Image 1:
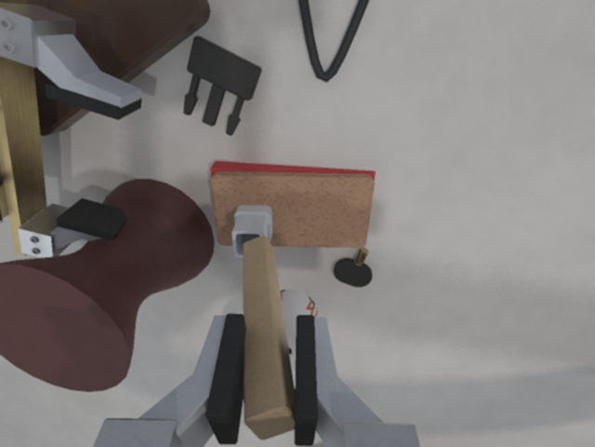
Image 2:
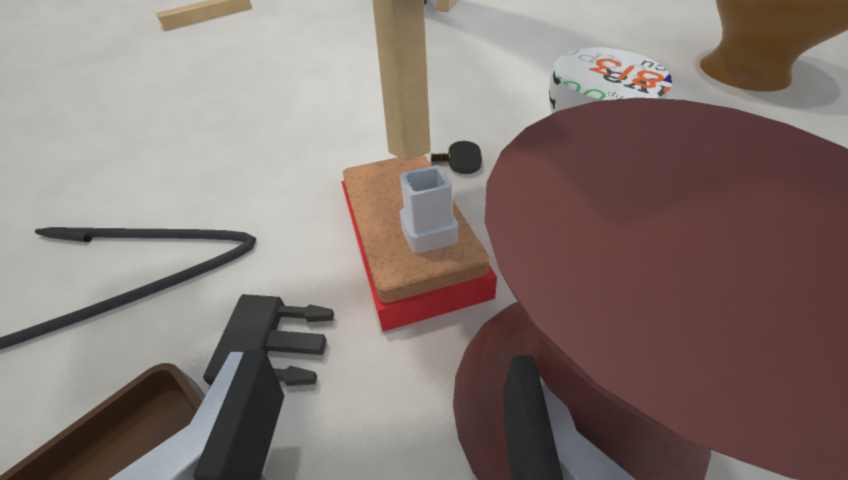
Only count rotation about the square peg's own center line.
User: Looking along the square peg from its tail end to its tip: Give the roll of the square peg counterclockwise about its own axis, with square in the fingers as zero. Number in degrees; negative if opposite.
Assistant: 20
